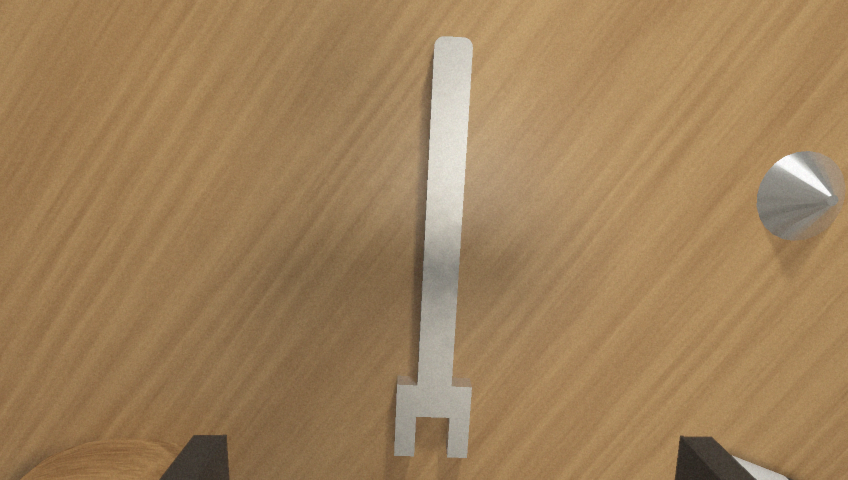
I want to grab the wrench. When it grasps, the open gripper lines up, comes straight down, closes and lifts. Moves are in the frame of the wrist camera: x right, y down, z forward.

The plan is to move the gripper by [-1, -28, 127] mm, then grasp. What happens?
It's held firmly, and lifts cleanly.
